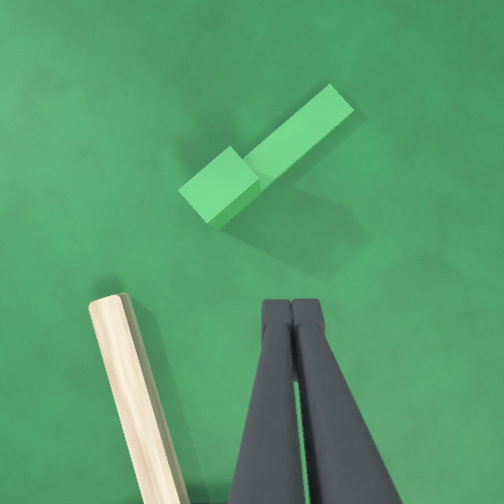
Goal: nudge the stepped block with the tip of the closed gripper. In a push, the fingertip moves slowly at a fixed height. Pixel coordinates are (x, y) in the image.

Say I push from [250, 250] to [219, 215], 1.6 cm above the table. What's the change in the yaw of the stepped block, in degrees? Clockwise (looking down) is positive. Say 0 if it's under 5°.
14
